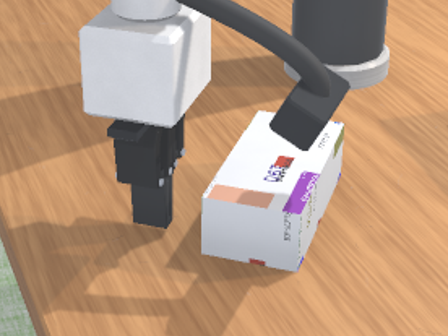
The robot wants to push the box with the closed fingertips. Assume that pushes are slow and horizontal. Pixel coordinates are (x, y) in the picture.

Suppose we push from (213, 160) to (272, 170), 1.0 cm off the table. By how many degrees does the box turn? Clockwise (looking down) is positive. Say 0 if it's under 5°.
21
